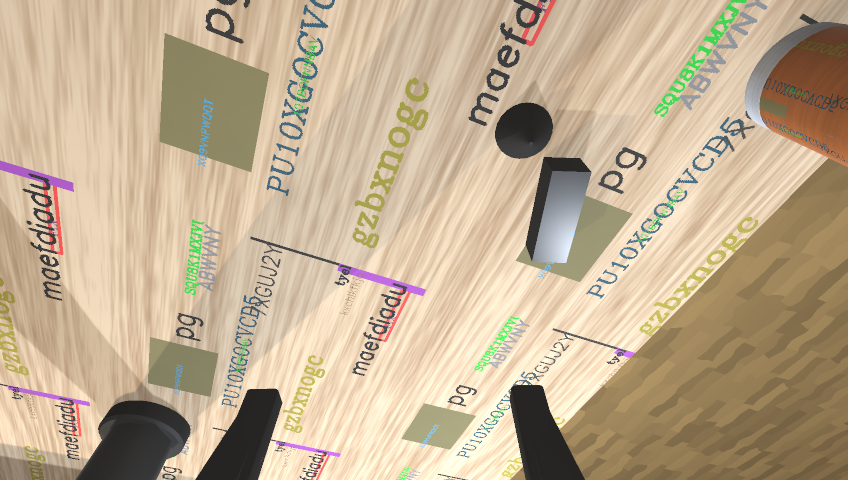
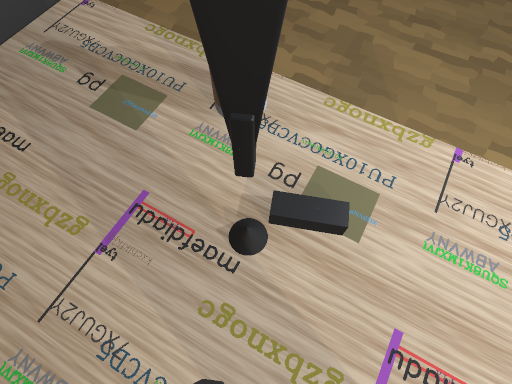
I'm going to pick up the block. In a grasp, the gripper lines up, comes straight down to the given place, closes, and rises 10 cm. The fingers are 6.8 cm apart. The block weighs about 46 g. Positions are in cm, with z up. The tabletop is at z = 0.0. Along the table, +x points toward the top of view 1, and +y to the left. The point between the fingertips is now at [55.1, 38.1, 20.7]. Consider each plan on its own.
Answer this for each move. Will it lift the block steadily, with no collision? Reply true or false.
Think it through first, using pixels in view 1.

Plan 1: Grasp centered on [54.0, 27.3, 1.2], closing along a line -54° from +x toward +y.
Open fingertips: [521, 191] and [609, 137]
Their height above the table: 1.2 cm
Way in: clear.
The fingers overlap it by 1.3 cm from their tips.
They meet a corner or a slope.
That's too steep for friction to hold.
Answer: false

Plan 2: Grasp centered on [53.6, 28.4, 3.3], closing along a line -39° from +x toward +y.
Open fingertips: [519, 216] and [597, 144]
Their height above the table: 3.3 cm
Way in: clear.
Between the pads: nothing. They close 0.8 cm short of it.
Answer: false

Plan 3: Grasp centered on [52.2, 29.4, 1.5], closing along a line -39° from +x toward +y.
Open fingertips: [499, 222] and [569, 155]
Their height above the table: 1.5 cm
Way in: clear.
The fingers overlap it by 0.9 cm from their tips.
They meet a corner or a slope.
That's too steep for friction to hold.
Answer: false

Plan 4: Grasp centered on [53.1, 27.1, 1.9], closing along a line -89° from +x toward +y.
Open fingertips: [519, 181] and [616, 180]
Their height above the table: 1.9 cm
Way in: clear.
The fingers overlap it by 0.5 cm from their tips.
Width at the pads: 2.6 cm
Once gripped, the pads press on it head-on.
Weight: about 46 g
Center of mass: [555, 211], 2.9 cm horizontally from the middle of where it's gripped
The pads can hold that.
Answer: true

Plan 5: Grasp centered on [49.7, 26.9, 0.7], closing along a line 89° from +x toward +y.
Open fingertips: [513, 213] and [601, 214]
Their height above the table: 0.7 cm
Way in: clear.
The fingers overlap it by 1.8 cm from their tips.
Width at the pads: 2.6 cm
Once gripped, the pads press on it head-on.
Weight: about 46 g
Center of mass: [555, 211], 0.5 cm horizontally from the middle of where it's gripped
The pads can hold that.
Answer: true

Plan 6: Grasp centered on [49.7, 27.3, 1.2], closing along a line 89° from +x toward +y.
Open fingertips: [509, 217] and [598, 218]
Their height above the table: 1.2 cm
Way in: clear.
The fingers overlap it by 1.3 cm from their tips.
Width at the pads: 2.6 cm
Once gripped, the pads press on it head-on.
Weight: about 46 g
Center of mass: [555, 211], 0.5 cm horizontally from the middle of where it's gripped
The pads can hold that.
Answer: true
